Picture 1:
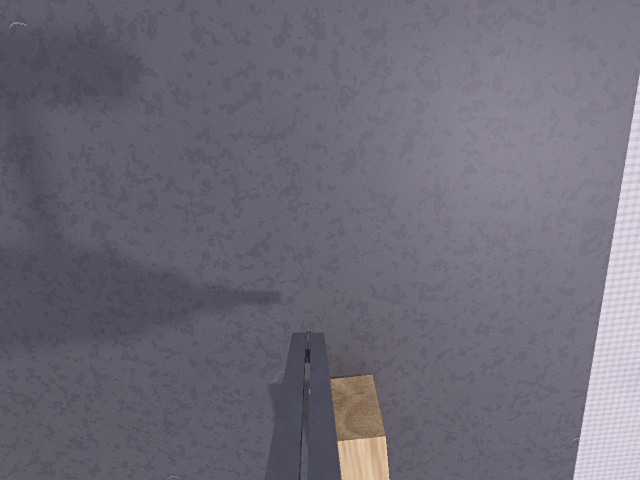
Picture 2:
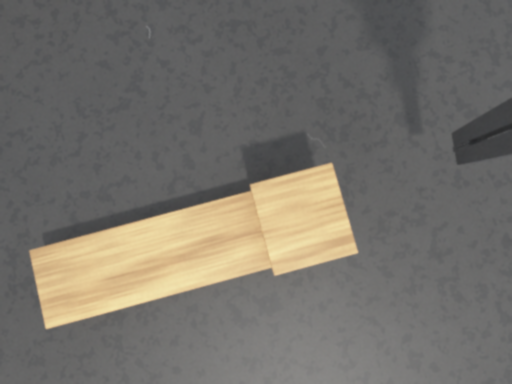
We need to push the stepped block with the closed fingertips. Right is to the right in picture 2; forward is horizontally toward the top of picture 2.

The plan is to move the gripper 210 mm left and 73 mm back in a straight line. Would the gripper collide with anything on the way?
Yes.
